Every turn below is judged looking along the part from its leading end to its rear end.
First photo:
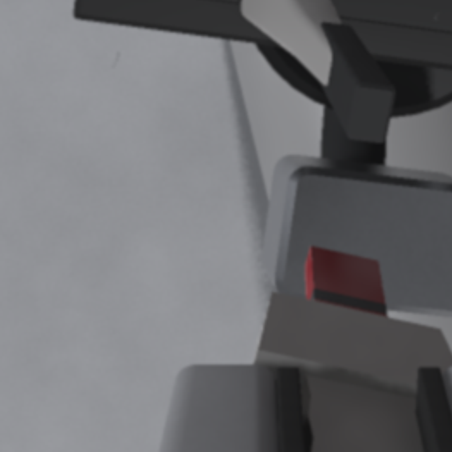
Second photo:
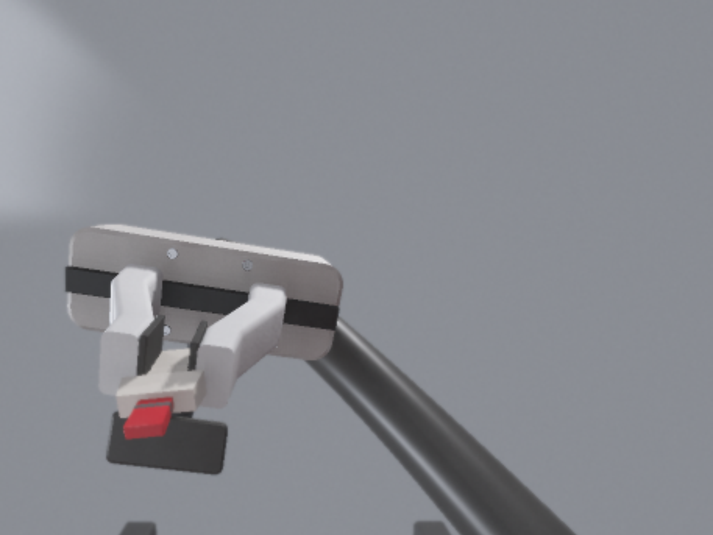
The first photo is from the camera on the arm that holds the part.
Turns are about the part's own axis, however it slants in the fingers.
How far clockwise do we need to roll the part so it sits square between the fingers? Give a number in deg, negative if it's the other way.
13
